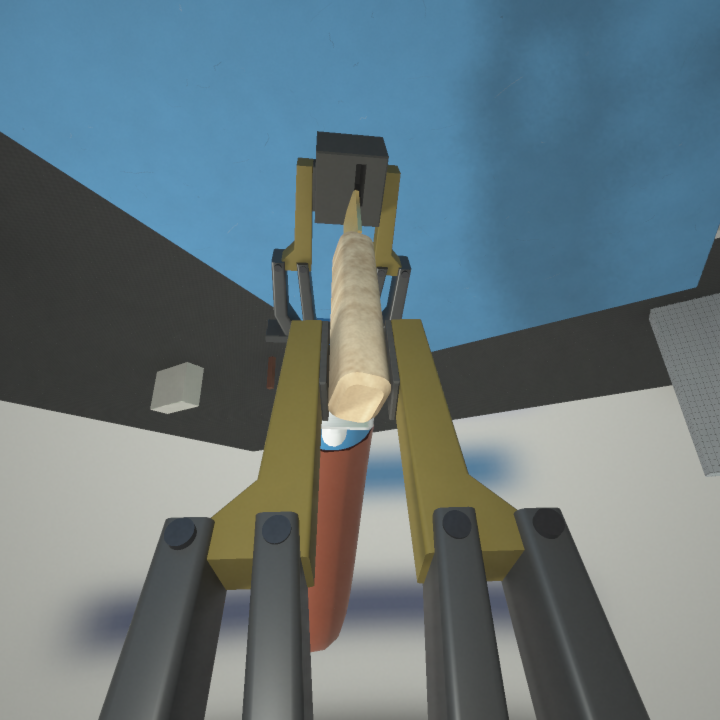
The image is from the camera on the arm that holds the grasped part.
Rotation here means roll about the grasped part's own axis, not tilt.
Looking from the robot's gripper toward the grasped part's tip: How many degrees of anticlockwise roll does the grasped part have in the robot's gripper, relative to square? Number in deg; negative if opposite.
-19
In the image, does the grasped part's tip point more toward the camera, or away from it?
Away
